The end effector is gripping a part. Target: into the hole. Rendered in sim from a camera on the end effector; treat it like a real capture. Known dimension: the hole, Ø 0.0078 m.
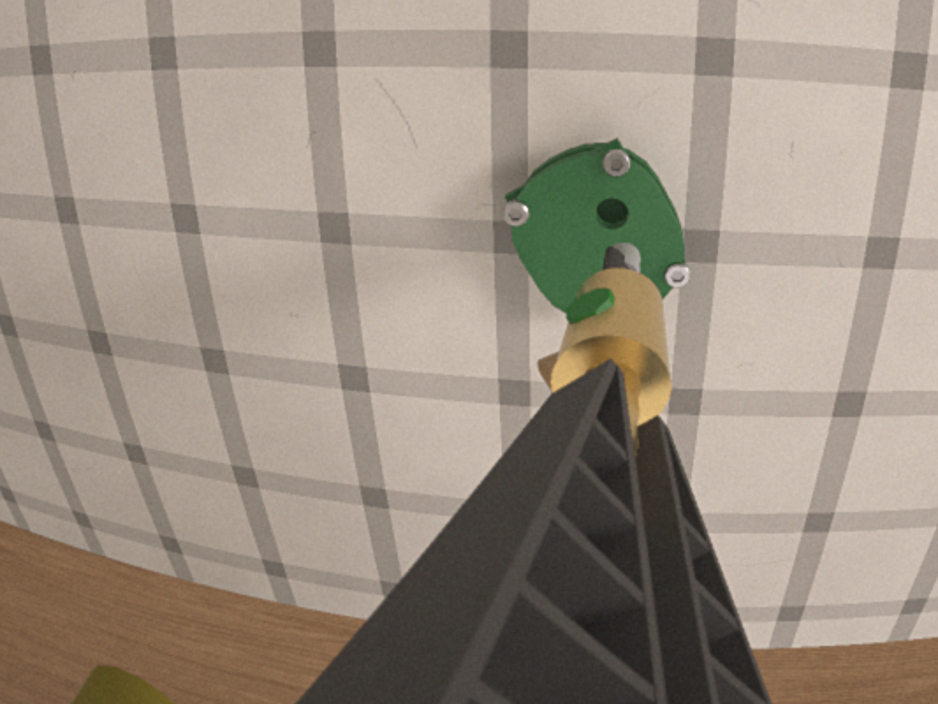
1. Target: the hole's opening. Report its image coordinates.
(612, 213)
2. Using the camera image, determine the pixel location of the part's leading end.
(623, 256)
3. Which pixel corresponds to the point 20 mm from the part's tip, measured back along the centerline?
(619, 302)
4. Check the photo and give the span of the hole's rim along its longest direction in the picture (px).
34
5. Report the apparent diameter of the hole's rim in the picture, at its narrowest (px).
31
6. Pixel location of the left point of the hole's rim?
(595, 212)
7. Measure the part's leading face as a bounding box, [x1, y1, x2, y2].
[606, 241, 640, 271]
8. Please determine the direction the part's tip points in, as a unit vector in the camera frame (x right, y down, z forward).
[0.09, -0.37, 0.93]
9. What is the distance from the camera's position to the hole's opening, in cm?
17.6 cm
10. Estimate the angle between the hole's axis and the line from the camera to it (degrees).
22
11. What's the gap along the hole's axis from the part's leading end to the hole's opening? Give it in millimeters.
15.9 mm
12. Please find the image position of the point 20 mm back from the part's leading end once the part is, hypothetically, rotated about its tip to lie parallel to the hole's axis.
(621, 301)
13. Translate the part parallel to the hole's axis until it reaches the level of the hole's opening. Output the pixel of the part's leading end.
(624, 228)
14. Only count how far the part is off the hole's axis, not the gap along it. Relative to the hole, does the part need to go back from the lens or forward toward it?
Forward toward the lens, 3.3 mm.
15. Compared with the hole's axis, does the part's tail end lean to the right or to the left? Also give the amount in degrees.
1° left
